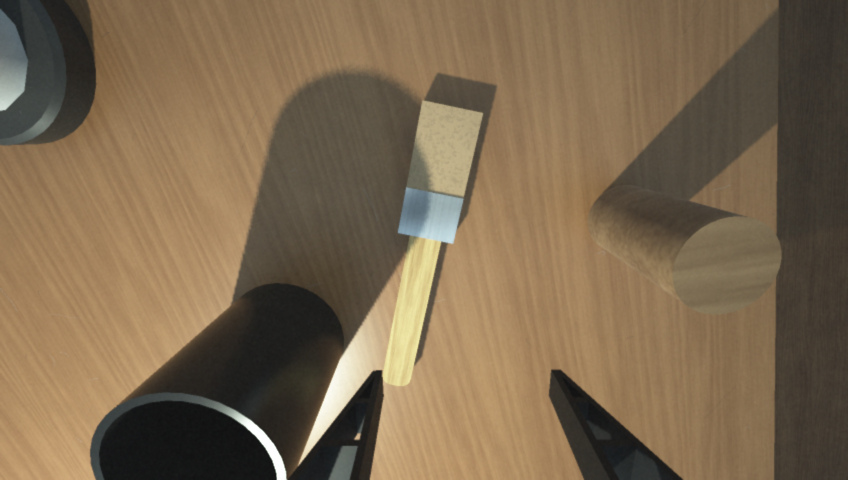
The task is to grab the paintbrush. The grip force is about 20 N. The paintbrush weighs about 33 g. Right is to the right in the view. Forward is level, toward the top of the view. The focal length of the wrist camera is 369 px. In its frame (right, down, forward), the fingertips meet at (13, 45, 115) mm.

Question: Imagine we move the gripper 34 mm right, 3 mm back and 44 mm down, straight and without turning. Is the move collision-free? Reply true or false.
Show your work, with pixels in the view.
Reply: Path of the gripper's tip: (466, 382) to (535, 322)
Height above the table: 114 mm to 70 mm
Nothing is in the way.
Answer: true

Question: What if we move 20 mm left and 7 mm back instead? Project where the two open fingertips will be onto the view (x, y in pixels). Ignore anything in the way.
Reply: (321, 400) and (484, 399)

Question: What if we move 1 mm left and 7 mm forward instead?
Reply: (379, 363) and (549, 362)
